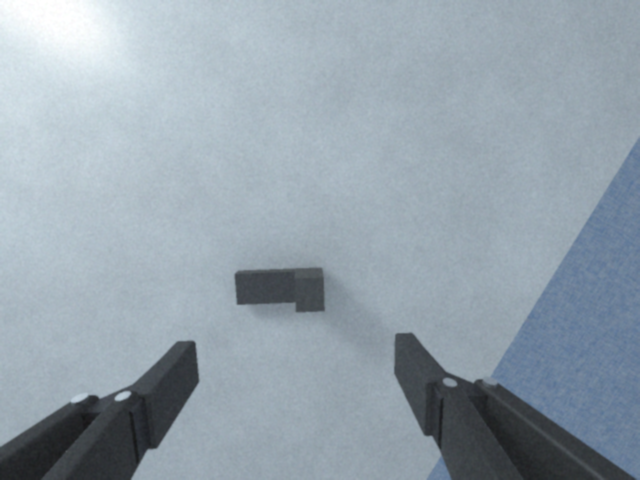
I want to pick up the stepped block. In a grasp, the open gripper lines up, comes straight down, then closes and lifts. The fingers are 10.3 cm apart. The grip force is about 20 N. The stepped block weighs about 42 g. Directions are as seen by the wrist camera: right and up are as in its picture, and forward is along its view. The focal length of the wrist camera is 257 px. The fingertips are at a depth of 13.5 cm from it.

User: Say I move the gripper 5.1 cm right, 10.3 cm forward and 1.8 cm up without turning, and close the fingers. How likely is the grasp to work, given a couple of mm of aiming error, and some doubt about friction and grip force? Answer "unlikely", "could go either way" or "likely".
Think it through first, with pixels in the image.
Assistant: Open fingertips: [306, 289] and [417, 286]
Their height above the table: 1.5 cm
Way in: a finger hits the stepped block at [303, 284].
Answer: unlikely

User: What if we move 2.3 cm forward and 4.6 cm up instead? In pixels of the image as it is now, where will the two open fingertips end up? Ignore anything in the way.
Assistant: [215, 267] and [383, 262]

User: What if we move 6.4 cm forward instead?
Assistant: [237, 322] and [370, 317]
